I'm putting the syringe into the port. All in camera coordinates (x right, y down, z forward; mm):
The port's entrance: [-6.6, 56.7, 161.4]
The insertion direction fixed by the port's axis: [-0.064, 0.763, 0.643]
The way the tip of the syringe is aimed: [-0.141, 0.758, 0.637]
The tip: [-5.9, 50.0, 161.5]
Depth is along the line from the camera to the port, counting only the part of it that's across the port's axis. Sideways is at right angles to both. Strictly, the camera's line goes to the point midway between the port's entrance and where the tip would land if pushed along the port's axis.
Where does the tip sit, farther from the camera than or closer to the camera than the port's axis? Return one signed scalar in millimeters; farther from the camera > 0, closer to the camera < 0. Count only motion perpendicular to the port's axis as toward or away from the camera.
+4.4
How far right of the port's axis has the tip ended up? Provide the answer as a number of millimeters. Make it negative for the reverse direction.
+0.3
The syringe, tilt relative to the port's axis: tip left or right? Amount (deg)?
left, 4°
